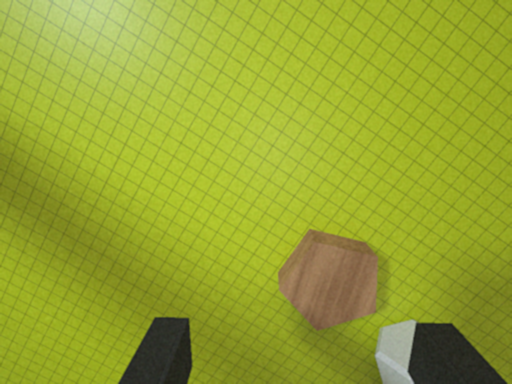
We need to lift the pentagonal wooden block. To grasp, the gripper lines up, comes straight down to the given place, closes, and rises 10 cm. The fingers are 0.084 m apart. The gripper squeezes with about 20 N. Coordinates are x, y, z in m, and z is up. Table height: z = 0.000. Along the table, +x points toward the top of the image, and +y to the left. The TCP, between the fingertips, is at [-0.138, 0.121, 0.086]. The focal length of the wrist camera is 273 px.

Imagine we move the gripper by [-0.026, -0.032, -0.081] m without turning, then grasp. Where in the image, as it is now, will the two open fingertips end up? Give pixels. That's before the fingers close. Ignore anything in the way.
[269, 282] and [391, 284]

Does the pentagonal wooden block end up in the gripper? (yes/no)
yes
